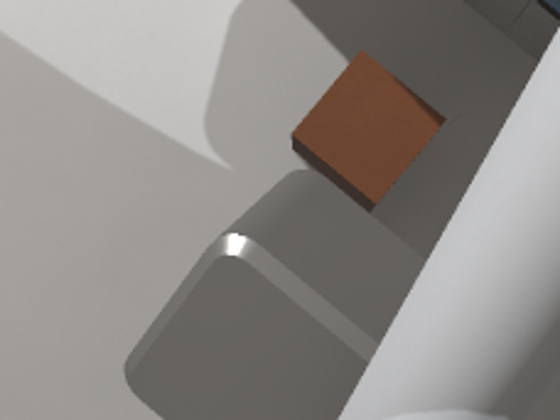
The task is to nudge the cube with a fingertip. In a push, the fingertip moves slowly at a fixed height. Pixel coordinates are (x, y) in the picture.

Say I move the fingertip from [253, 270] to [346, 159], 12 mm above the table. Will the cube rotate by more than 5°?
No
